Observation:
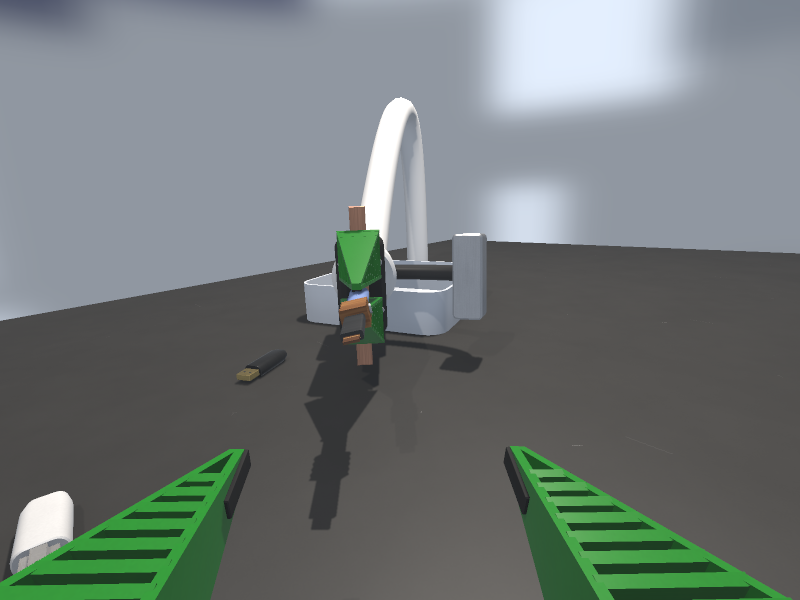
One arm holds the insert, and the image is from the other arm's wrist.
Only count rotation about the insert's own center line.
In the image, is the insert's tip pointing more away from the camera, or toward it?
Toward

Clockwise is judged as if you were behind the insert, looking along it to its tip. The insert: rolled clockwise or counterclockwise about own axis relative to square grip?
Clockwise
